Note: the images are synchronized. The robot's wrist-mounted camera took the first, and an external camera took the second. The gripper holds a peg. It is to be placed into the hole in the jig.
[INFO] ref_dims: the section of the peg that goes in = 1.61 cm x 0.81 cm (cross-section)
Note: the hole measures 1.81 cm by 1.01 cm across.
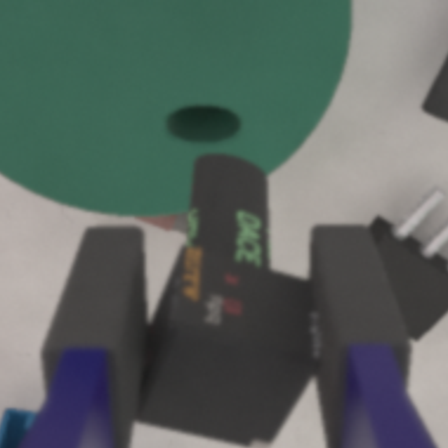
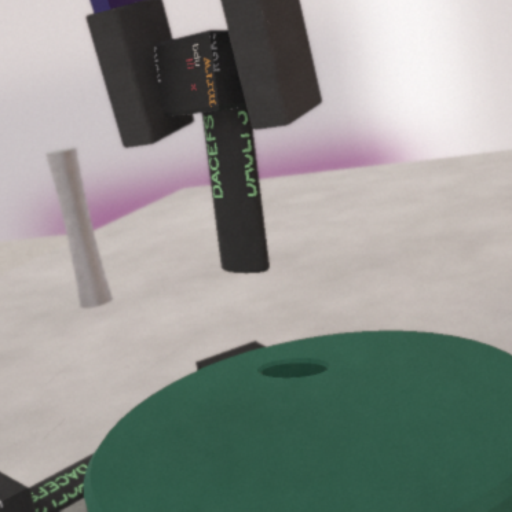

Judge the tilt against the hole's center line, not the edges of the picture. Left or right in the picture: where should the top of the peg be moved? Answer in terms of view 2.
Left
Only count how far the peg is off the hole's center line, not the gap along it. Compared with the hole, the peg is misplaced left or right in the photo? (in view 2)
Left
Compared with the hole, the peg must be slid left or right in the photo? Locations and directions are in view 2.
Right
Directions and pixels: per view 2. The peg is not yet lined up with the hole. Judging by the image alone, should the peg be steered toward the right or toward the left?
Toward the right
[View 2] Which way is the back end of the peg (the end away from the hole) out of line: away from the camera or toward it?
Away from the camera
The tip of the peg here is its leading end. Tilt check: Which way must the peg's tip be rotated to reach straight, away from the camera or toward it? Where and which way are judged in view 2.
The tip must be rotated 4° away from the camera.
